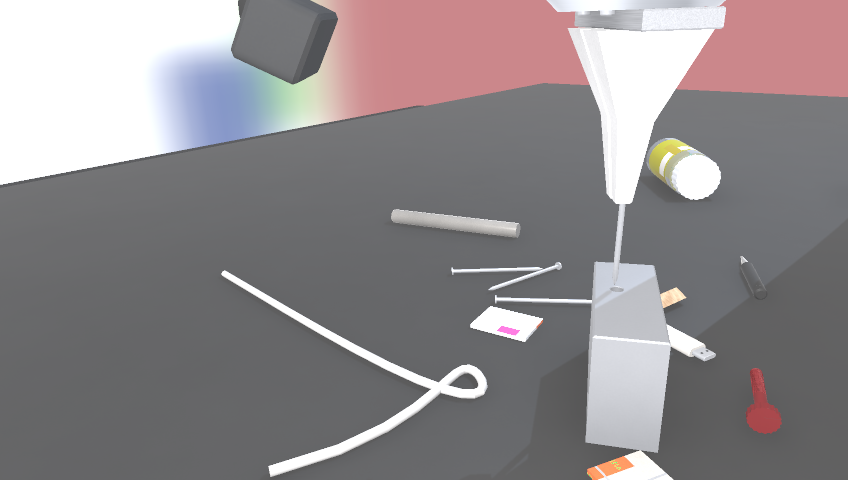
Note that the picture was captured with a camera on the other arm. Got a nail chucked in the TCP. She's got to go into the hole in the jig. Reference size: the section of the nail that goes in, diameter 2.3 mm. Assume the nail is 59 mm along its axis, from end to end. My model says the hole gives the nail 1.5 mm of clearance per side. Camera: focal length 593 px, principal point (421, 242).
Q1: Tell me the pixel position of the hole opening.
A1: (616, 289)

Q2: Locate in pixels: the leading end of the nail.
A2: (614, 284)

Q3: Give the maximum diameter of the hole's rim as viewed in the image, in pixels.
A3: 13

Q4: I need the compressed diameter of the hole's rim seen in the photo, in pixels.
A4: 5

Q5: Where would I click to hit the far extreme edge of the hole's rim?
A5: (617, 286)

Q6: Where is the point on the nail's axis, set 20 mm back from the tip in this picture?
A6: (618, 242)

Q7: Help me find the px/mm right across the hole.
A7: 2.5

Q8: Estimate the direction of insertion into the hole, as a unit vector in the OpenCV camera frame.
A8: [0.04, 0.93, 0.36]

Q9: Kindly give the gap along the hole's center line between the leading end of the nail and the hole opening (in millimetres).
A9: 1.8

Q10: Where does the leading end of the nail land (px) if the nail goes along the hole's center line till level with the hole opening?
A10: (614, 288)

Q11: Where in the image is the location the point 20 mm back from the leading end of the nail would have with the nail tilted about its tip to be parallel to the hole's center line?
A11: (617, 240)

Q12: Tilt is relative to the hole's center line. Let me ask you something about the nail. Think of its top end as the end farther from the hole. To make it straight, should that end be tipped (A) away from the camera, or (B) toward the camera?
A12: A

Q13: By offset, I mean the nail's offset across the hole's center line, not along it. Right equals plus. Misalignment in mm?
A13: -1.2 mm

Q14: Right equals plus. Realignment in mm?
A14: 1.2 mm
